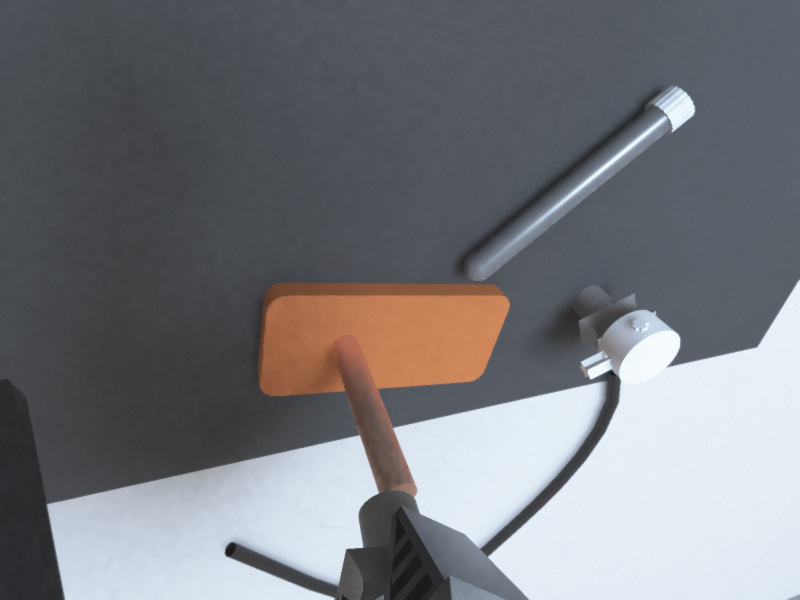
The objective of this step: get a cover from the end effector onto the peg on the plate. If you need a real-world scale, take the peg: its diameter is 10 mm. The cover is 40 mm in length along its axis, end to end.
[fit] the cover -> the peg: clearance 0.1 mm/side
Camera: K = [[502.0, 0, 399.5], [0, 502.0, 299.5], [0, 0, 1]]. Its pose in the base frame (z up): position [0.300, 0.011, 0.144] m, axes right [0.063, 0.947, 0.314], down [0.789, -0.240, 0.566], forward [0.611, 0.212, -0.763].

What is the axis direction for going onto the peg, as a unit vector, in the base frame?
[0.00, 0.00, -1.00]
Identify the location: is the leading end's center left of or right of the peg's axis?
left
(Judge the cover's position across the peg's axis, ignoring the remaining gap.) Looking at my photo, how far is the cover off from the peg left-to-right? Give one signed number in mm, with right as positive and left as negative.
-4.1 mm
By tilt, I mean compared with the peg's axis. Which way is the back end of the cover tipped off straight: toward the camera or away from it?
The back end is tipped toward the camera.
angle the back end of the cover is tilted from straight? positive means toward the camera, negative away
+8°
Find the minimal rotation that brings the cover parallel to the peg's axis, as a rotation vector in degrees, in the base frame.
[-5, 8, 0]
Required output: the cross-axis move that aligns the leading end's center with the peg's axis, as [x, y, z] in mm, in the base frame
[6.6, 4.9, 0.0]
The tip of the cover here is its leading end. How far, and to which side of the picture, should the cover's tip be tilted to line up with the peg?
5° to the left
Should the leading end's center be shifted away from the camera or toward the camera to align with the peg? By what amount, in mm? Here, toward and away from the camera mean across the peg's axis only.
7.1 mm away
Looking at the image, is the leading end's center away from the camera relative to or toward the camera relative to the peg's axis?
toward
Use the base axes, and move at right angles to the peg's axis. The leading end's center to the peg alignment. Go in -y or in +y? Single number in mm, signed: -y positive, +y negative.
-4.9
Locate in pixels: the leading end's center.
(387, 510)
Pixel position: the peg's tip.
(399, 495)
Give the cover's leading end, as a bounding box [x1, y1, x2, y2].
[358, 489, 416, 530]
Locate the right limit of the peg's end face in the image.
(417, 488)
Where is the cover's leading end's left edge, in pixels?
(359, 520)
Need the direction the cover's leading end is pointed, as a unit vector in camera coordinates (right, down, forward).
[-0.21, -0.48, 0.85]
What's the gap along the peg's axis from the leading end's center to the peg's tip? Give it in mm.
6.6 mm
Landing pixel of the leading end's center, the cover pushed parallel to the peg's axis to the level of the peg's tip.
(380, 487)
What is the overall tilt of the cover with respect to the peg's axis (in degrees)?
9
